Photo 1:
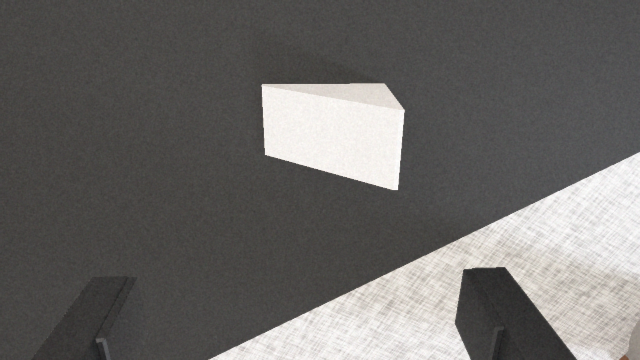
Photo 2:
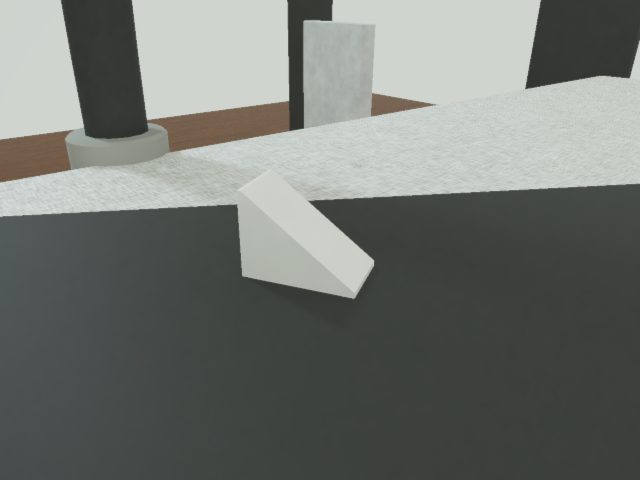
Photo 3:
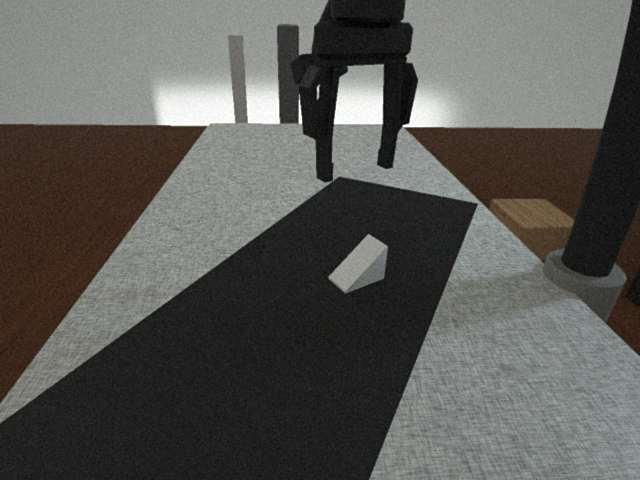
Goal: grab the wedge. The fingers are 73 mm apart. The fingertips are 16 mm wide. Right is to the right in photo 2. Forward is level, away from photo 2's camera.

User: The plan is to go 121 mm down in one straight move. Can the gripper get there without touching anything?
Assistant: No
